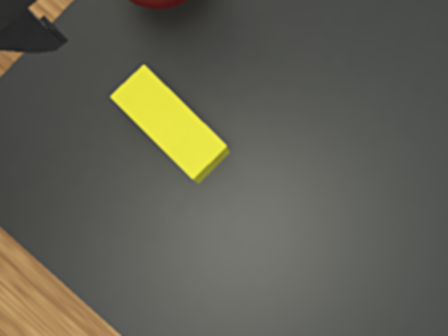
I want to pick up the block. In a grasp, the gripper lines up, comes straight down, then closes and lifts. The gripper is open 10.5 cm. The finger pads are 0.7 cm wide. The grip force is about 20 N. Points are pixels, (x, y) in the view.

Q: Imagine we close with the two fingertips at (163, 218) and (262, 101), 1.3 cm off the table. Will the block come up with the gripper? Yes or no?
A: Yes
